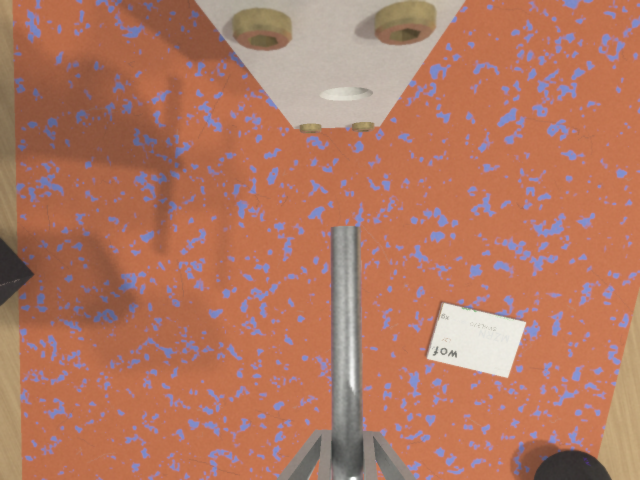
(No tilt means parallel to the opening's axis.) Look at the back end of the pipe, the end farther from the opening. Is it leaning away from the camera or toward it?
Toward it
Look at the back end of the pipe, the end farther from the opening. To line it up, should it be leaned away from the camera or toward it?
Away
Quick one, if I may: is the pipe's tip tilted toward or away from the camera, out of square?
Away
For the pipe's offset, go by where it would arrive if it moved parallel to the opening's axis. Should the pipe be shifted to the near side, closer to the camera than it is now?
Yes
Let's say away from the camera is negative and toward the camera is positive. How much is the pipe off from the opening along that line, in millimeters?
-6.5 mm
